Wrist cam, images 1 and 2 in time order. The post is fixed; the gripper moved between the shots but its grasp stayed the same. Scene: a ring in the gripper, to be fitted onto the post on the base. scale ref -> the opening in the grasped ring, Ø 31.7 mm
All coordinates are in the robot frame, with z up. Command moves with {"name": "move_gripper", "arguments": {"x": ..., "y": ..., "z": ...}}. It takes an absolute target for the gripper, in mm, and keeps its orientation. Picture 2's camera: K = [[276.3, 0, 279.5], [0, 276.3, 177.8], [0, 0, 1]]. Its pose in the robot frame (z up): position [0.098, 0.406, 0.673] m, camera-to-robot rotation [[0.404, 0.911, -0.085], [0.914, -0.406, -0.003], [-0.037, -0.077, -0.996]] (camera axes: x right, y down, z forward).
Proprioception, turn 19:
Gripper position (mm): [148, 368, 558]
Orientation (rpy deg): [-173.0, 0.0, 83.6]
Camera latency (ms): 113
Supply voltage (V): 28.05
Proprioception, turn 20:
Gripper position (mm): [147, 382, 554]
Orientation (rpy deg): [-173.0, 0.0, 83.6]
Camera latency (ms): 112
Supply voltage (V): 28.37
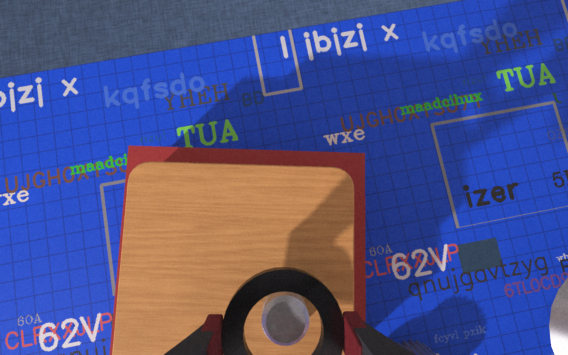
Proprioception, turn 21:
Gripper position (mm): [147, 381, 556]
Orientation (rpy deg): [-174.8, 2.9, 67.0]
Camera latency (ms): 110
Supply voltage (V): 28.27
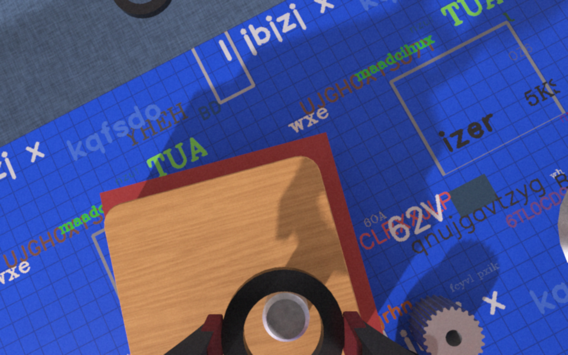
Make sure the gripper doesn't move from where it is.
{"name": "move_gripper", "arguments": {"x": 147, "y": 381, "z": 556}}
